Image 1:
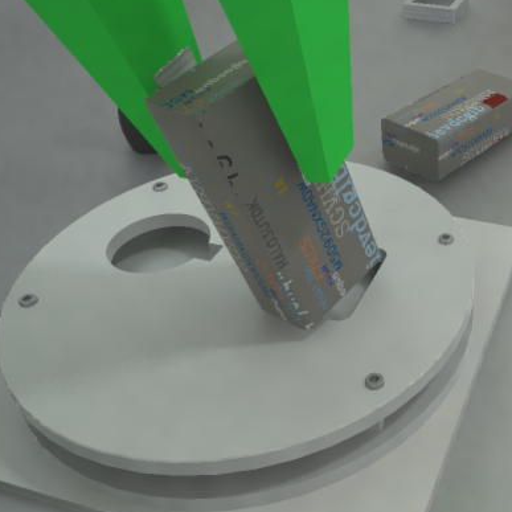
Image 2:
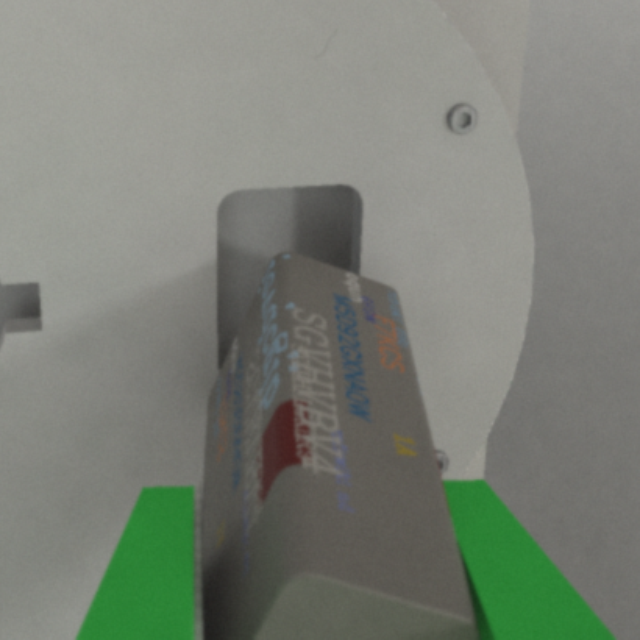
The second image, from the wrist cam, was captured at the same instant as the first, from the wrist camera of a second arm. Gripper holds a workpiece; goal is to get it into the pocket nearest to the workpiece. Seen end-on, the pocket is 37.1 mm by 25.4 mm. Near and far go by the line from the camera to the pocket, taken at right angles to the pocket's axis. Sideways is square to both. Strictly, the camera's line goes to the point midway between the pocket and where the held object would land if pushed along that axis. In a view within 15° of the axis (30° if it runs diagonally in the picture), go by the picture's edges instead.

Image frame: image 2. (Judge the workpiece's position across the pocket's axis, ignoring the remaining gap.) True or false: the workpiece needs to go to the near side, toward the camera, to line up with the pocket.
True
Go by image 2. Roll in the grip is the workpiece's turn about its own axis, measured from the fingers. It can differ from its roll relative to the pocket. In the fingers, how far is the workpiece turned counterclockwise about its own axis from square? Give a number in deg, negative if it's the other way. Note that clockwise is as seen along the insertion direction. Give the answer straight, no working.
-21
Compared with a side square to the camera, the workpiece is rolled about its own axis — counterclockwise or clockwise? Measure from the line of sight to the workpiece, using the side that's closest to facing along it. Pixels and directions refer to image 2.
Clockwise
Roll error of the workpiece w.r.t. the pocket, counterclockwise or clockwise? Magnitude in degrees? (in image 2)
Clockwise, 20°
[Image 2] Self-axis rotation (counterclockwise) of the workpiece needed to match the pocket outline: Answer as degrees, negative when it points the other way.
+20
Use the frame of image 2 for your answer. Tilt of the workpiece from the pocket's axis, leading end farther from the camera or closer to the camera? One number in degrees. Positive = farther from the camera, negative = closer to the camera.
-1
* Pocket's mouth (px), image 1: (333, 276)
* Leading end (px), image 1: (322, 281)
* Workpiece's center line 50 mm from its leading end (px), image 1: (259, 148)
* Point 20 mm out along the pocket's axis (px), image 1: (327, 227)
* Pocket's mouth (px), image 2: (289, 288)
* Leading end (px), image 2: (301, 351)
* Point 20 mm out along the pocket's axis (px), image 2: (318, 337)
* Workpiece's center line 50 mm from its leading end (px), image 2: (316, 559)
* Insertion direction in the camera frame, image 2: [-0.20, -0.35, 0.91]
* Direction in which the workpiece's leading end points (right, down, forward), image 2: [-0.01, -0.47, 0.88]
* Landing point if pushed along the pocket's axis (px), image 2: (293, 336)
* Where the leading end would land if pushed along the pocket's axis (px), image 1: (323, 295)
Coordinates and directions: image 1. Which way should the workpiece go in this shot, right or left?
It should go right.
